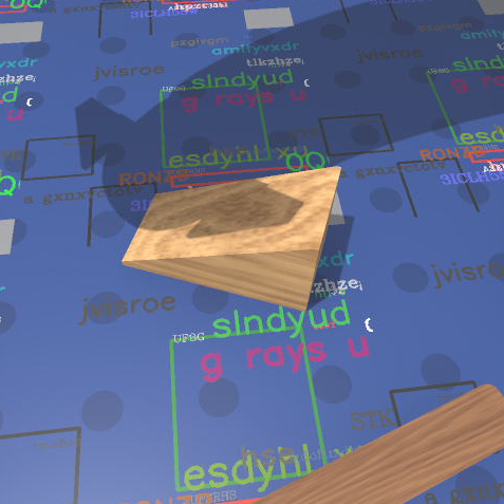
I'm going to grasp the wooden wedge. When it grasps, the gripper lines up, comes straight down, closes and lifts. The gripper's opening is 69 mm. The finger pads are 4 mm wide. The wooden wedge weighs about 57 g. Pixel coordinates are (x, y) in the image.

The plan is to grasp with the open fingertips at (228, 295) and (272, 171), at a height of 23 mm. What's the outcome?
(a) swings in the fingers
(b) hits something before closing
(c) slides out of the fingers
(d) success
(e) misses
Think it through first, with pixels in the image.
Way in: clear.
The fingers overlap it by 11 mm from their tips.
Width at the pads: 41 mm
Once gripped, the pads press on it head-on.
Weight: about 57 g
Center of mass: (252, 237), 2 mm horizontally from the middle of where it's gripped
The pads can hold that.
Answer: d
